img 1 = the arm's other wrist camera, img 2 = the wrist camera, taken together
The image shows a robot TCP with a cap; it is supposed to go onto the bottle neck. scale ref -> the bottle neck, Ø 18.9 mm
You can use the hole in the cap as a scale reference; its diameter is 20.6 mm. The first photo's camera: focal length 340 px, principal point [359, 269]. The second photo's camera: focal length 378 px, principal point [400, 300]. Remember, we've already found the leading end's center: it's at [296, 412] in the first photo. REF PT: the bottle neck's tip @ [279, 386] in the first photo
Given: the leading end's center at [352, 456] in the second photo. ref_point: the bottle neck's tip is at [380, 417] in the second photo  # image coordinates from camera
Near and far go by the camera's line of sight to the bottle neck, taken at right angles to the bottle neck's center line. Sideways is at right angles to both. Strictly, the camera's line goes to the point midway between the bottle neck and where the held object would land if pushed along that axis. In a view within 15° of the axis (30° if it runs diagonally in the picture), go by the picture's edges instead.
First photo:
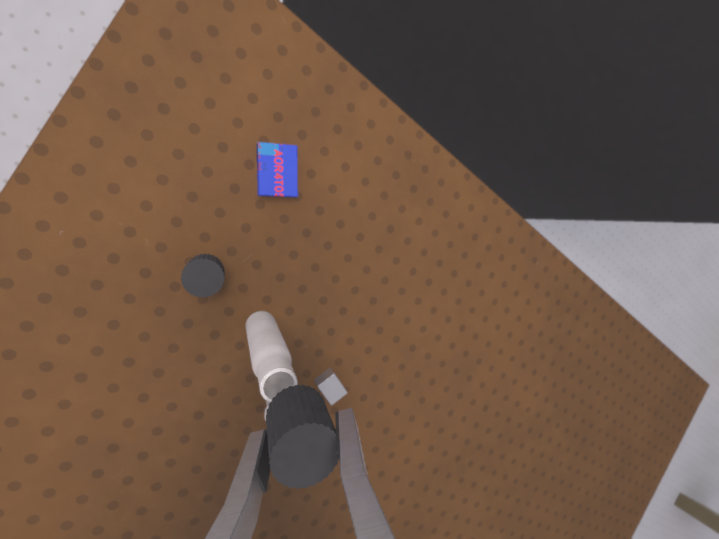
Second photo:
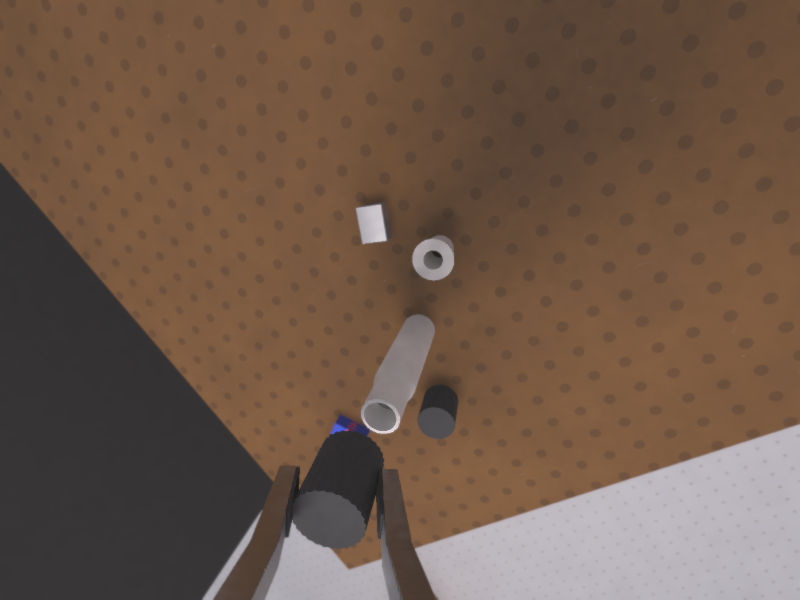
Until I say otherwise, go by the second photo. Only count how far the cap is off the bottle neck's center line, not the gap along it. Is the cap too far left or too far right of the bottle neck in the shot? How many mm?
Left, 3.6 mm
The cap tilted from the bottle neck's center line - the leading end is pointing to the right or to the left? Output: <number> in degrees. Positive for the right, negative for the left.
-3.5
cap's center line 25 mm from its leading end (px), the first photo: [304, 449]
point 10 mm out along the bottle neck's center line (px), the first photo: [282, 395]
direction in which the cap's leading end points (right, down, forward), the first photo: [-0.30, -0.16, 0.94]
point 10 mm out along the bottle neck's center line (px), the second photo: [373, 431]
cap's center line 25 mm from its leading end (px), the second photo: [331, 511]
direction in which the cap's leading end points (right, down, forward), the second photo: [0.17, -0.35, 0.92]
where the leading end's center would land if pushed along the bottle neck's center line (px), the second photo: [372, 414]
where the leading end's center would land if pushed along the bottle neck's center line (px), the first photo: [286, 383]
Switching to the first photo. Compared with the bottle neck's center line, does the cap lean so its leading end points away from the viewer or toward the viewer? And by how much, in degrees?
away, 0.8 degrees
